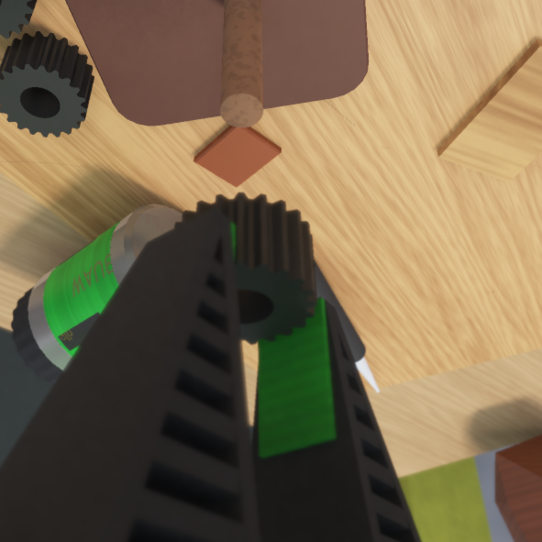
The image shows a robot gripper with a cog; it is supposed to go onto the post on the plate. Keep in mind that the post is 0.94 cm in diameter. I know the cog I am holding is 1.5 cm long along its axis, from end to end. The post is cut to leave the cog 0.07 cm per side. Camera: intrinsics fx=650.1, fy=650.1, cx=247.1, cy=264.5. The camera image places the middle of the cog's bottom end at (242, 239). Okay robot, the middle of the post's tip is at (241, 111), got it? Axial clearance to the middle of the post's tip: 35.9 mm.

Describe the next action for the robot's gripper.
It's lined up and straight, so guide it straight on.
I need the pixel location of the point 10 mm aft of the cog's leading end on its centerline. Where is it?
(241, 284)
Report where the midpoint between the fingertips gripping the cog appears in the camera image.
(247, 277)
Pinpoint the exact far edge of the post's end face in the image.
(241, 127)
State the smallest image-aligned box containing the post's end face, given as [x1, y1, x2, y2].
[220, 93, 263, 127]
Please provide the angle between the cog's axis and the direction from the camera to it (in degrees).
51°
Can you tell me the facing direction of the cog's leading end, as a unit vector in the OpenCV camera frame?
[0.00, -0.80, 0.60]
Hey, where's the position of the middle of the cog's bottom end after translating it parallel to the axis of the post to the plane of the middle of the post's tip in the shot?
(243, 110)
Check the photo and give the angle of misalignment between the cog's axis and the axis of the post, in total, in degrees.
0°
